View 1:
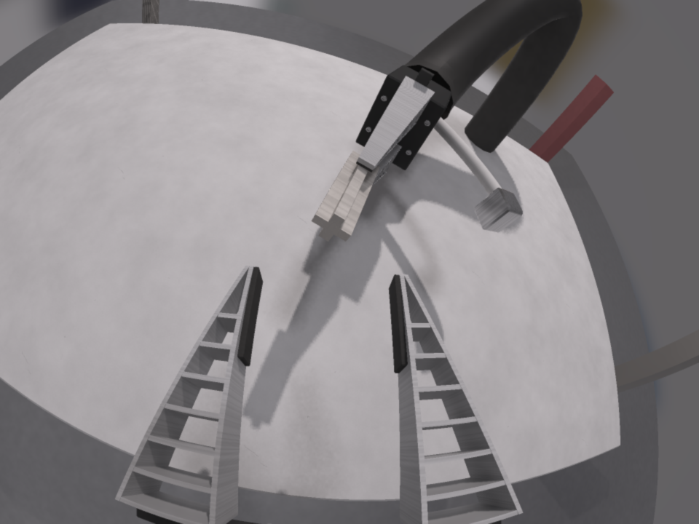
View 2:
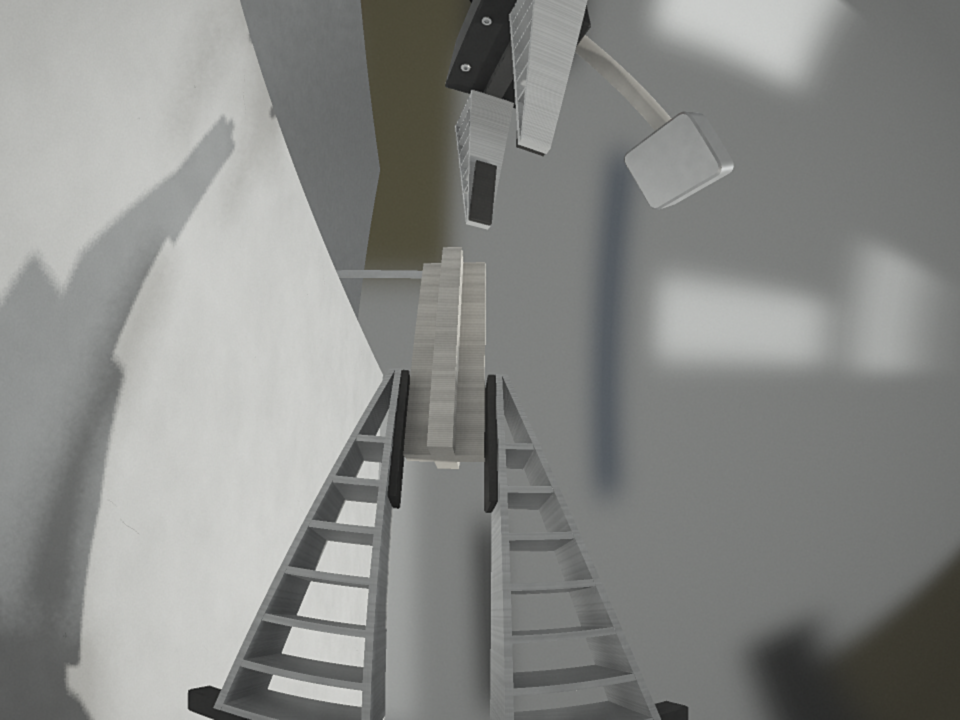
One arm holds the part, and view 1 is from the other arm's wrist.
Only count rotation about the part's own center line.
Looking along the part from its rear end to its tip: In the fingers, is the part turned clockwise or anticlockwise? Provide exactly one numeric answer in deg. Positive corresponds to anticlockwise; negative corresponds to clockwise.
+7
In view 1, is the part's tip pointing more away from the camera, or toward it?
toward
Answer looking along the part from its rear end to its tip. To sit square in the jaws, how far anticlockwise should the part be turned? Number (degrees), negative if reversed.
-7
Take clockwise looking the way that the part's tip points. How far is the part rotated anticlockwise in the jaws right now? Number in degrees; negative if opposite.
+7
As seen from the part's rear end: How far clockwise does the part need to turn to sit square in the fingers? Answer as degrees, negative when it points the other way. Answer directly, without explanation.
+7
